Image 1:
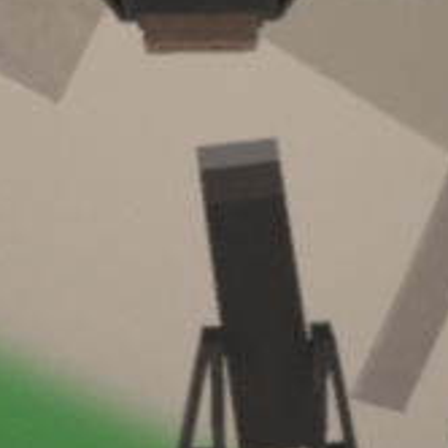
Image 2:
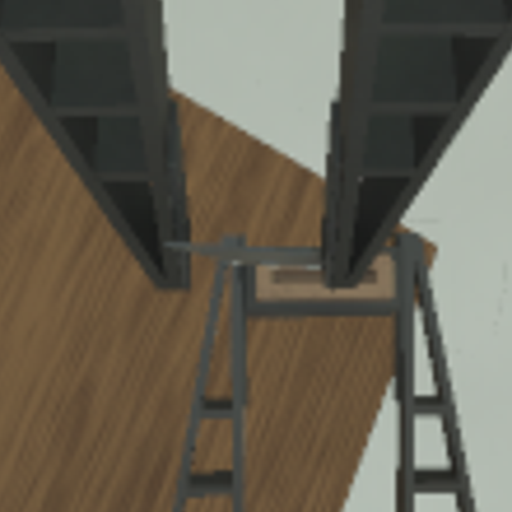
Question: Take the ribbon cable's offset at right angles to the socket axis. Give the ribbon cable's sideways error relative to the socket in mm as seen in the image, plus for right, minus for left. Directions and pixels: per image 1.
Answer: +6 mm

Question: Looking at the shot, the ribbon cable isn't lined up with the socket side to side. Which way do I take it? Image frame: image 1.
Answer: Left

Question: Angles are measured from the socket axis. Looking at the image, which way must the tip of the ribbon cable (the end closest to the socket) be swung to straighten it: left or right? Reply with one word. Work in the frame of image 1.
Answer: right

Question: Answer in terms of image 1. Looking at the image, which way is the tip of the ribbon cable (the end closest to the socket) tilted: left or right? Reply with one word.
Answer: left

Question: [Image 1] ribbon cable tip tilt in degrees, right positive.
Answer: -6

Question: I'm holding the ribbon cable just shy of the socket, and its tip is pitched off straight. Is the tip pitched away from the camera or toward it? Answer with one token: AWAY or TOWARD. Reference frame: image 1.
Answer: AWAY

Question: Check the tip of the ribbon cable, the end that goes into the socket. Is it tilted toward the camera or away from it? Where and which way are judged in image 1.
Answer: Away from it

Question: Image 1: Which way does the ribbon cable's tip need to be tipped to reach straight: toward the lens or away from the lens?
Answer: Toward the lens, by 3°.
